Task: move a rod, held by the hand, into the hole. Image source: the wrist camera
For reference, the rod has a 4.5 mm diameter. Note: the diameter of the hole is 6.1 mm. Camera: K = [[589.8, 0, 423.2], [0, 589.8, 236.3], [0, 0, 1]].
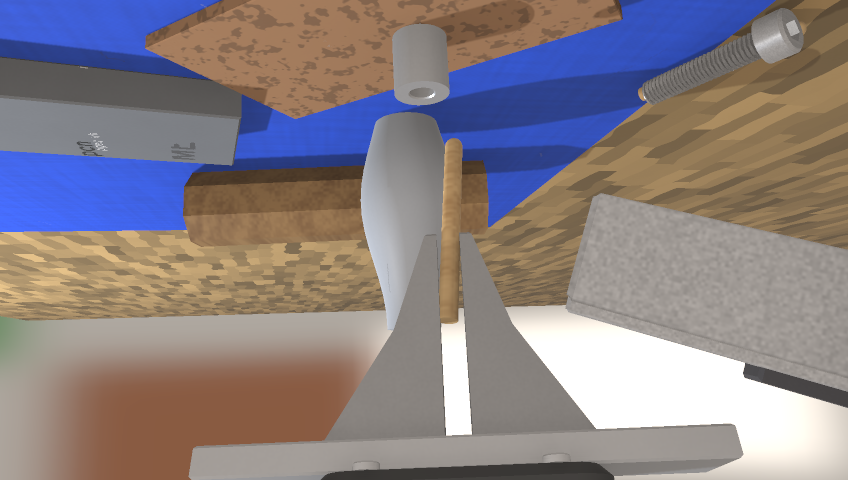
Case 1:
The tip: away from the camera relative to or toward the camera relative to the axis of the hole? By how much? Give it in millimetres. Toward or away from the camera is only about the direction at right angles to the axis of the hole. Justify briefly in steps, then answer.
Tip at (454, 139), hole at (422, 93)
Gap along the axis ≈ 10.2 mm
Pushed straight in, it lands at (451, 103)
Its miss has a component of 11.5 px away from the camera
Scale that way ≈ 1.64 px/mm
Offset = 11.5 / 1.64 = 7.0 mm
Final answer: away, 7.0 mm
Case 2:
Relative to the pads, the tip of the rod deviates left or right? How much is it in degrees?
right, 5°
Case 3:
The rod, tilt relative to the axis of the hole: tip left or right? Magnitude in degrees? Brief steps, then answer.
Tip at (454, 139)
30 mm back along its center line: (450, 242)
If it were straight, that would be at (460, 252)
The difference has a component of 10.1 px left
At about 4.08 px/mm, that's 10.1 / 4.08 = 2.5 mm
Its tail end leans asin(2.5 / 30) = 5° that way, so its tip points right
Final answer: right, 5°
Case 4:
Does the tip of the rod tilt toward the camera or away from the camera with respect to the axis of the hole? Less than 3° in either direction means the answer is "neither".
away
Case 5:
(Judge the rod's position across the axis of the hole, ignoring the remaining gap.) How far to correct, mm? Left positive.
7.6 mm
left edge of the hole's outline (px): (410, 94)
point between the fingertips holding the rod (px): (447, 237)
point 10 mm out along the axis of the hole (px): (423, 130)
